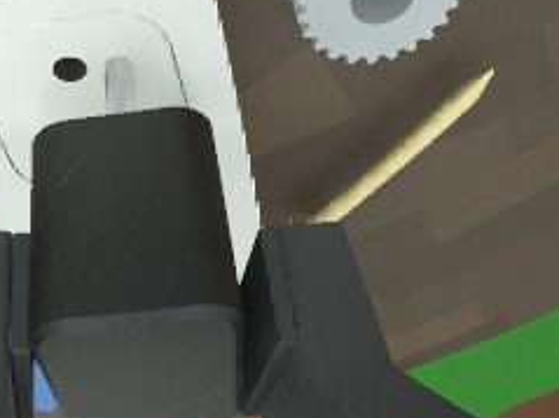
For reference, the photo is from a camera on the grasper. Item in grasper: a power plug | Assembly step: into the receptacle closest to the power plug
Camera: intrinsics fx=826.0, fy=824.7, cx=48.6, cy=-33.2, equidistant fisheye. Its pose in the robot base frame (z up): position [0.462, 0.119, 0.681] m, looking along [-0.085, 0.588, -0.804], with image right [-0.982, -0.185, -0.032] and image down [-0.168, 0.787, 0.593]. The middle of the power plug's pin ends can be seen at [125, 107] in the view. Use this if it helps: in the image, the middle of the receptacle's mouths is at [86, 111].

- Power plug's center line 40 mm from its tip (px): [143, 337]
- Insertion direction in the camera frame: [0.03, -0.59, 0.80]
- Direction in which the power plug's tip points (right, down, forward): [0.00, -0.61, 0.79]
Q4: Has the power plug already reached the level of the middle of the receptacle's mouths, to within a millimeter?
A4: Yes
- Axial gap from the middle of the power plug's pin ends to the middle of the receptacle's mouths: 0.5 mm
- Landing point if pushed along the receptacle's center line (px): [125, 105]
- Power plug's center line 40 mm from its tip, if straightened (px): [134, 334]
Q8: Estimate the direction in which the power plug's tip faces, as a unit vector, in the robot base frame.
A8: [0.03, -0.02, -1.00]
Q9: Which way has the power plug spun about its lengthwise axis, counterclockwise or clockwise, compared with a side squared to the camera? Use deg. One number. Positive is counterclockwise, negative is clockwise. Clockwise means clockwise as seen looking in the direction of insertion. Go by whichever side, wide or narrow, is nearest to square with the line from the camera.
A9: 3
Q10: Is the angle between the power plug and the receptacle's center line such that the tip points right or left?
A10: Left
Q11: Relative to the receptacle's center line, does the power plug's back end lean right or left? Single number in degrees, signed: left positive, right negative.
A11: -2
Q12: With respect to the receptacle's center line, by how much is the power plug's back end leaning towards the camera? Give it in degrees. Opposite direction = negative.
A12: -1
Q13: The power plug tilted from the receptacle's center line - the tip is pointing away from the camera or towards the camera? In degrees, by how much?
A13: Towards, 1°
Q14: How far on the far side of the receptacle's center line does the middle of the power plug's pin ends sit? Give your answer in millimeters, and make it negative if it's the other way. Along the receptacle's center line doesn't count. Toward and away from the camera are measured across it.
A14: -1.2
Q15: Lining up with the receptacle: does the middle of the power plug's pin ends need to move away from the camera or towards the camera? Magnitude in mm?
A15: Away, 1.2 mm
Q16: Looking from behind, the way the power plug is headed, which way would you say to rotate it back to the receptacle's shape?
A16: Counterclockwise.
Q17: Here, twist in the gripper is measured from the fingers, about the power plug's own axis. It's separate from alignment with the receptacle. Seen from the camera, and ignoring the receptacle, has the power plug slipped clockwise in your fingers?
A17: No
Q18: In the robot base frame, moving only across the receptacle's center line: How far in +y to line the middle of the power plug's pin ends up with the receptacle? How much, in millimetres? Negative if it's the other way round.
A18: 2.7
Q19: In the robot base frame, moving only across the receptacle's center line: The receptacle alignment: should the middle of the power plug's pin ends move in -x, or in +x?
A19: +x
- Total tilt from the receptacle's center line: 2°
